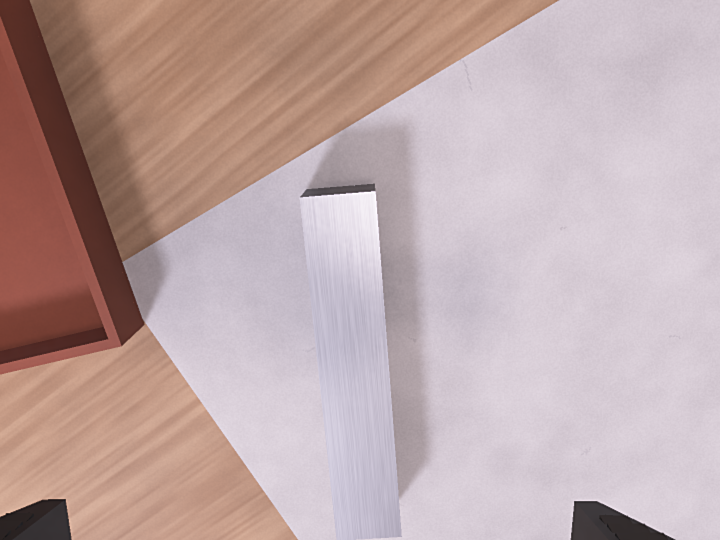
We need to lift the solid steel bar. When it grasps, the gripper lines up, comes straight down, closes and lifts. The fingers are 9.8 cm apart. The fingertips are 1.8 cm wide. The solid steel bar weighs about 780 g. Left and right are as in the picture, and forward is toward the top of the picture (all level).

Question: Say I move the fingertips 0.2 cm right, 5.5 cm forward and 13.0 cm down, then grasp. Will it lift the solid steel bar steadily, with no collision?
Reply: No.
